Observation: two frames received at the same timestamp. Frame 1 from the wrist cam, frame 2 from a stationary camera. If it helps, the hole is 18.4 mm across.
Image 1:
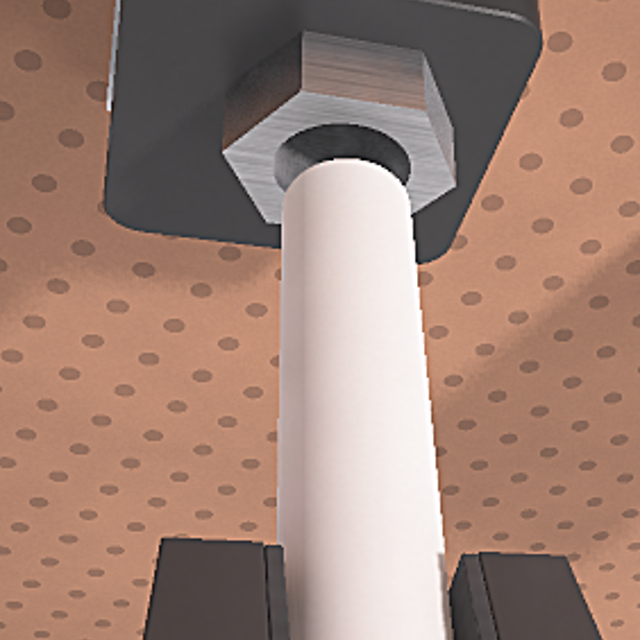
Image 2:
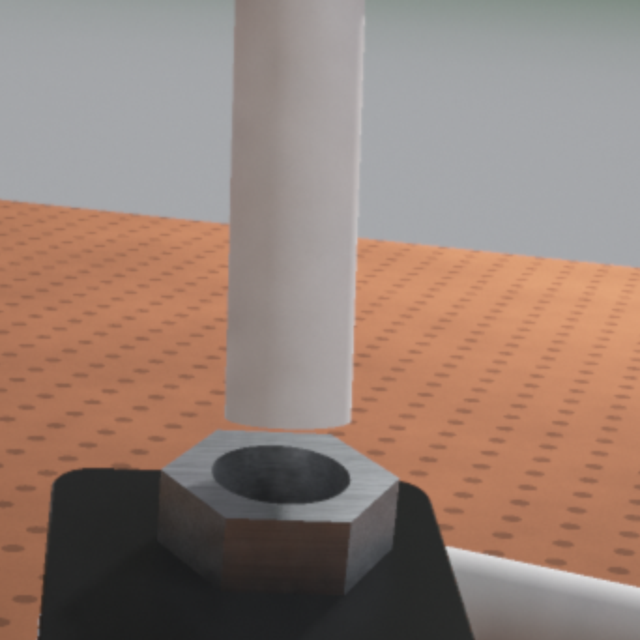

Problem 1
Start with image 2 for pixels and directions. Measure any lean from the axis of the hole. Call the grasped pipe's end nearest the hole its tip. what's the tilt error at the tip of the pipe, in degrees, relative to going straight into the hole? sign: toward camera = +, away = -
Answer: +14°
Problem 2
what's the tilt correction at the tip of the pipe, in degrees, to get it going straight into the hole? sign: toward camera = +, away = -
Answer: -14°
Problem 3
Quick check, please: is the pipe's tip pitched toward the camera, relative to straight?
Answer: Yes
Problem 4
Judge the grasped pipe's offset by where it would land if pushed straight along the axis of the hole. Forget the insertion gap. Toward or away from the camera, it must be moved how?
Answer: Toward the camera
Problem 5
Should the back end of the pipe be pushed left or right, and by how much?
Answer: Right, 3°
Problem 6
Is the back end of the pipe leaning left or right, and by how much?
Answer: Left, 3°
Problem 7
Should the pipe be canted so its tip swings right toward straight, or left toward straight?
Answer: Left
